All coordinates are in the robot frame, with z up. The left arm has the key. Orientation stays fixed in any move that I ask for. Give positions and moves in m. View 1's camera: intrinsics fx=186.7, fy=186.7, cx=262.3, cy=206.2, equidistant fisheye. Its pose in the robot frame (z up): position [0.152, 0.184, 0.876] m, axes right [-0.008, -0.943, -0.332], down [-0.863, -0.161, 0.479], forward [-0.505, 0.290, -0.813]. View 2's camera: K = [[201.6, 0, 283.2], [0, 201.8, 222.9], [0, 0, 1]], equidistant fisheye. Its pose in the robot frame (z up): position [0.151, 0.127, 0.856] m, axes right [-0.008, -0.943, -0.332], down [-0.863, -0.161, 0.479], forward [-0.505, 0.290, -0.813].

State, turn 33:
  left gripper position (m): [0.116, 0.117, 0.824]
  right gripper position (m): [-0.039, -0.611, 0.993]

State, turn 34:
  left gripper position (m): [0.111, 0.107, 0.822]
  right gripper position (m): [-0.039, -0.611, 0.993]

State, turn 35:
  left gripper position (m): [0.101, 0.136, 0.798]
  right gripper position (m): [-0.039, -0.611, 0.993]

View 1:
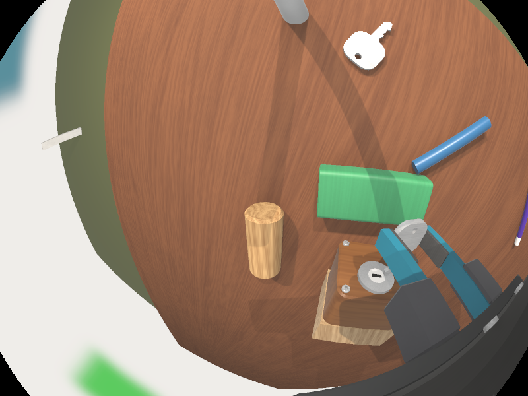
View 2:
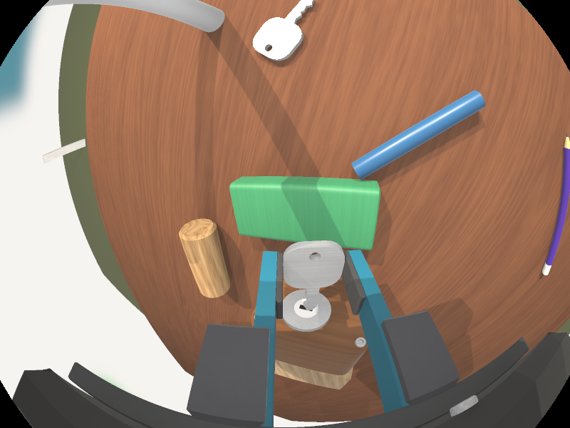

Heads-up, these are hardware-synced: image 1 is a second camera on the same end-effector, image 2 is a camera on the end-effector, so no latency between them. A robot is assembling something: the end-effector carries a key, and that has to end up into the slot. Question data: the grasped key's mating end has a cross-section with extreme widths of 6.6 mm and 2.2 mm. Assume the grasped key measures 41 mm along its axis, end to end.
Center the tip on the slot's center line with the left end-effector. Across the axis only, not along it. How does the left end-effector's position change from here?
[0.000, 0.002, -0.005]
